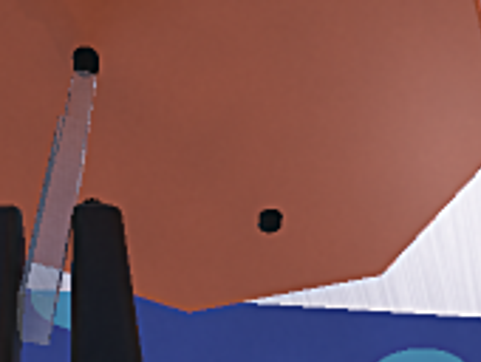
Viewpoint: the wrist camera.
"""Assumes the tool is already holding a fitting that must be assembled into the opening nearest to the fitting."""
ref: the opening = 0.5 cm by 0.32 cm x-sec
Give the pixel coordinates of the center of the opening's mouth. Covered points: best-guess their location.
[86, 62]

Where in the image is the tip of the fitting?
[83, 84]

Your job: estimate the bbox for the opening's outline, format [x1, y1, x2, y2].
[72, 46, 99, 77]

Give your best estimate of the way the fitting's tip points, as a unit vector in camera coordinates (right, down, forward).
[0.12, -0.76, 0.64]

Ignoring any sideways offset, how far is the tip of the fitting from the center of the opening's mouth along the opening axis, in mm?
2 mm

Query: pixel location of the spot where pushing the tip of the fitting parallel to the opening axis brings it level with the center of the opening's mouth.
[85, 73]

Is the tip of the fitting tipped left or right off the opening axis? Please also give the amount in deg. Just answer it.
Right, 1°

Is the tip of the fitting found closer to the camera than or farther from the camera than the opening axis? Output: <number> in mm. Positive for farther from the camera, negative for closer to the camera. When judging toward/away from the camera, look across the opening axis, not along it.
2

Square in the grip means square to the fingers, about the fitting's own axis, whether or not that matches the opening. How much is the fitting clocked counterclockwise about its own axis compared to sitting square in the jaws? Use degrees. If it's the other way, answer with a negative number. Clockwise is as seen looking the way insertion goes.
-8

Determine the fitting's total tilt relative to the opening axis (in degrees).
1°
